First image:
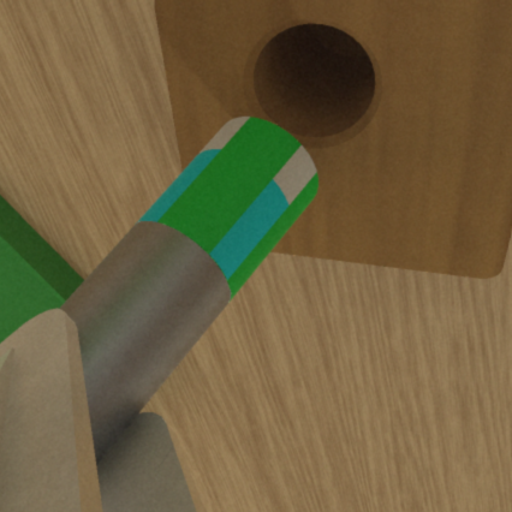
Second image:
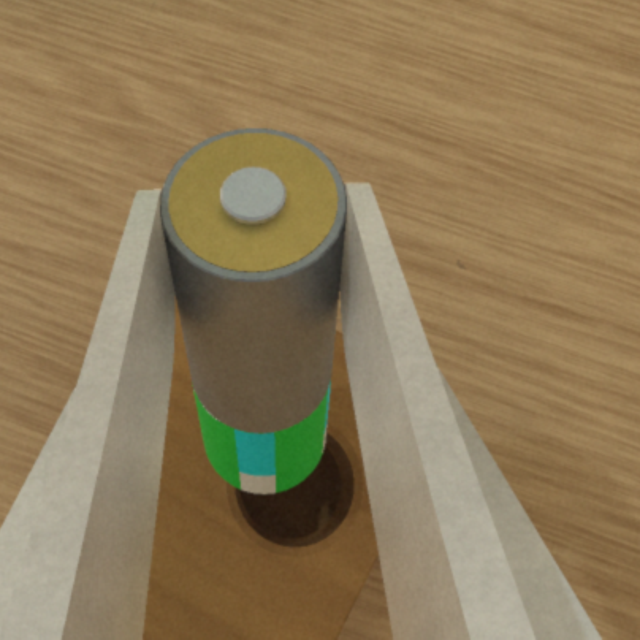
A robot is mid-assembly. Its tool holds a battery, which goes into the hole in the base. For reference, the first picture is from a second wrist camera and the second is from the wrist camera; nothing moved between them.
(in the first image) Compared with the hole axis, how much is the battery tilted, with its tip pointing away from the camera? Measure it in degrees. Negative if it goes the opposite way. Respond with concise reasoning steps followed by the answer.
If it were straight, the battery would be seen about 38° from end-on
It's seen about 54° from end-on
Its back end leans 54 - 38 = 16° away from the camera, so its tip points toward the camera
So: -16
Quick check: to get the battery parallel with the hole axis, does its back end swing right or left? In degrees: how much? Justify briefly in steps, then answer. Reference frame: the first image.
Tip at x=267, y=163
50 mm back along its center line: x=95, y=364
If it were straight, that would be at x=152, y=356
The difference has a component of 47.5 px left
At about 6.5 px/mm, that's 47.5 / 6.5 = 7.3 mm
Its back end leans asin(7.3 / 50) = 8° that way, so its tip points right
So: Right, 8 degrees
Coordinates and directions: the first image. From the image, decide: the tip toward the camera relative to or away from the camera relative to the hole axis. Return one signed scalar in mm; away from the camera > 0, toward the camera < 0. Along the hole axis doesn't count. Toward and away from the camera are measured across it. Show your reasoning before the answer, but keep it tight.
Tip at x=267, y=163, hole at x=309, y=87
Gap along the axis ≈ 11.1 mm
Pushed straight in, it lands at x=287, y=130
Its miss has a component of 48.1 px away from the camera
Scale that way ≈ 4.93 px/mm
Offset = 48.1 / 4.93 = 9.8 mm
So: 9.8
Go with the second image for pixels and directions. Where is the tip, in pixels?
x=264, y=433
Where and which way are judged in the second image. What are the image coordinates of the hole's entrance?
x=294, y=483
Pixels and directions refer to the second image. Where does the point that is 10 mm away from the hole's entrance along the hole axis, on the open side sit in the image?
x=296, y=483
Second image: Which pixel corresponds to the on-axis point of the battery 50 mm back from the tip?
x=257, y=288
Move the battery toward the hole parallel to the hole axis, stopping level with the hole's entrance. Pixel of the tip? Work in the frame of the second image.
x=264, y=436
